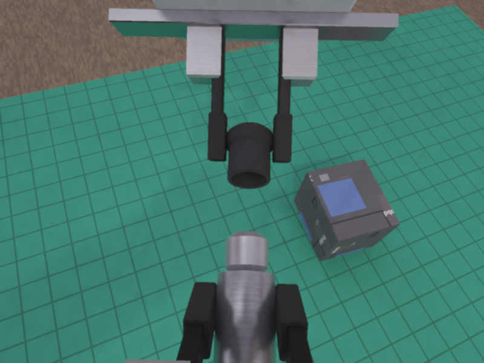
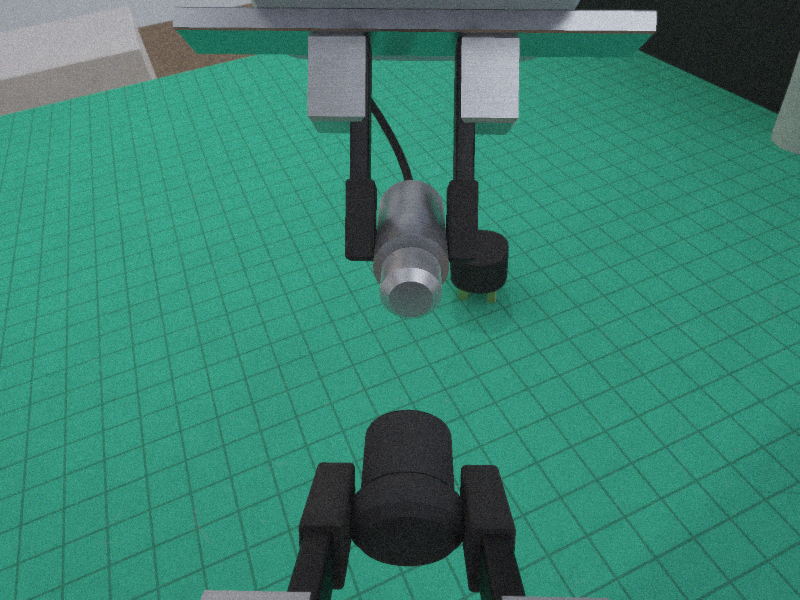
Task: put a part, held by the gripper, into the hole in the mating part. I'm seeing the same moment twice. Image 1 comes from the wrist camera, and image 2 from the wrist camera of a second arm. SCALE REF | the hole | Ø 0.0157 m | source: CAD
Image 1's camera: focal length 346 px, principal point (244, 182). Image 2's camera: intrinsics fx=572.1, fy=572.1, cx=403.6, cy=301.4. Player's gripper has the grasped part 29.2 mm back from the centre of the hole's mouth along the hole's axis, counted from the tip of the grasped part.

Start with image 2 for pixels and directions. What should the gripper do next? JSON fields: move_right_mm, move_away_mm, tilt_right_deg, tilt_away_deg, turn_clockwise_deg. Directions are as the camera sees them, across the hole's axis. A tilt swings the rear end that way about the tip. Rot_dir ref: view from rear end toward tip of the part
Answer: {"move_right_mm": -0.1, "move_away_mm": 15.1, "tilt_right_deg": 0, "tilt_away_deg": -3, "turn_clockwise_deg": 0}
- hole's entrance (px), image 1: (248, 180)
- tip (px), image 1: (247, 234)
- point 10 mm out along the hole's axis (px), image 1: (248, 201)
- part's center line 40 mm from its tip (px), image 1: (244, 359)
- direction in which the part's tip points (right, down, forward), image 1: [0.02, -0.92, 0.38]
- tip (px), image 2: (410, 299)
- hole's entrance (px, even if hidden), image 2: (408, 437)
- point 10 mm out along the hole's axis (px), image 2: (408, 402)
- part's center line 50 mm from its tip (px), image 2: (411, 204)
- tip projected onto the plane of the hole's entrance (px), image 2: (409, 390)
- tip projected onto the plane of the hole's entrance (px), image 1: (248, 163)
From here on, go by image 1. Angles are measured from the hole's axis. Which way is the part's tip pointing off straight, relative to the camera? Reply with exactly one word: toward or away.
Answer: toward
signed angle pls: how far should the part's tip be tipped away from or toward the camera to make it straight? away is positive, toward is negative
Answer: +3°
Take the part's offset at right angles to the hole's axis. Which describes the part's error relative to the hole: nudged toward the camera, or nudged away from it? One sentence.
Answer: It's nudged toward the camera.
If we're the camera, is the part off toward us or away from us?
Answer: toward us
